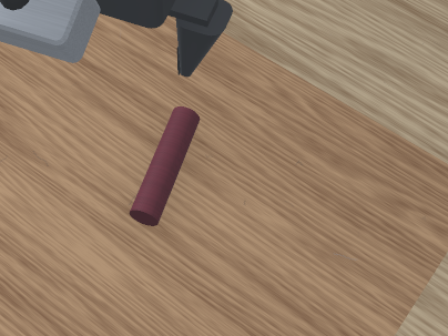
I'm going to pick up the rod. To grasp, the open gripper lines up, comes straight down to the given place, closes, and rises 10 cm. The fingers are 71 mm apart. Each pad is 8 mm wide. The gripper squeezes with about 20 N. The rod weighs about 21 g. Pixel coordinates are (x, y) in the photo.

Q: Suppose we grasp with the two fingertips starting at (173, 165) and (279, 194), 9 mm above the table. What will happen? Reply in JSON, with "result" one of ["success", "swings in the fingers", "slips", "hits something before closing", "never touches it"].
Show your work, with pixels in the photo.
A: Way in: a finger hits the rod at (167, 152).
Answer: {"result": "hits something before closing"}
